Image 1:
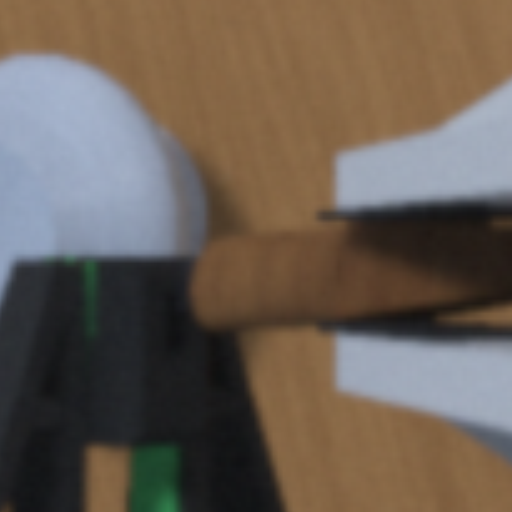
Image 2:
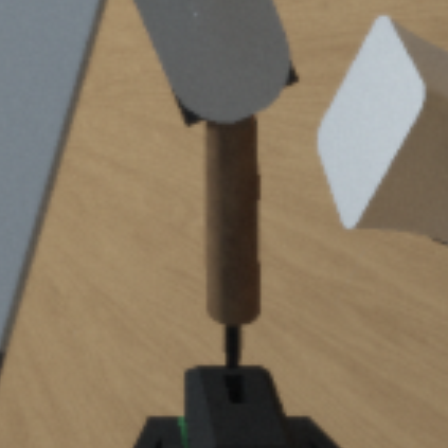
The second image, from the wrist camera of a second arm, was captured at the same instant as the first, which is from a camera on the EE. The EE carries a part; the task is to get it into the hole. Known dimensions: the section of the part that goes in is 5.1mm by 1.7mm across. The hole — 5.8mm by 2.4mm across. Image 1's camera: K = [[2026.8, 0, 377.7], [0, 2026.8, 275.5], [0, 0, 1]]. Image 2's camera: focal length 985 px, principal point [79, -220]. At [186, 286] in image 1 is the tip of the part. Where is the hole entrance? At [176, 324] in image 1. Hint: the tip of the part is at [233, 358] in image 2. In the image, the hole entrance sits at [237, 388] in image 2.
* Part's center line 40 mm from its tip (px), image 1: [467, 266]
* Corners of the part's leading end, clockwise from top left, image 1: [183, 259], [197, 263], [189, 314], [175, 310]
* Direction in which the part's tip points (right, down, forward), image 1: [-0.64, 0.04, 0.76]
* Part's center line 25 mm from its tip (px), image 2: [231, 136]
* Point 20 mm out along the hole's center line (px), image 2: [235, 206]
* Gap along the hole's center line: 0.14 cm
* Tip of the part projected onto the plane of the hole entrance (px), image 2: [234, 371]
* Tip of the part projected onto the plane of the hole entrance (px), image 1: [178, 286]
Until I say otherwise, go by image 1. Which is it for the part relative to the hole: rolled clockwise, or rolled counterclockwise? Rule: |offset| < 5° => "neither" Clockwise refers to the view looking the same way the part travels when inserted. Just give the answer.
Clockwise
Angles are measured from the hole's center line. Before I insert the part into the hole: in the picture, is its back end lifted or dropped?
Lifted
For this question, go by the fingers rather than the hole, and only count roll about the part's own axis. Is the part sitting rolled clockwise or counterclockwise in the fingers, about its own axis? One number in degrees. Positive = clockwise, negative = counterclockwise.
13
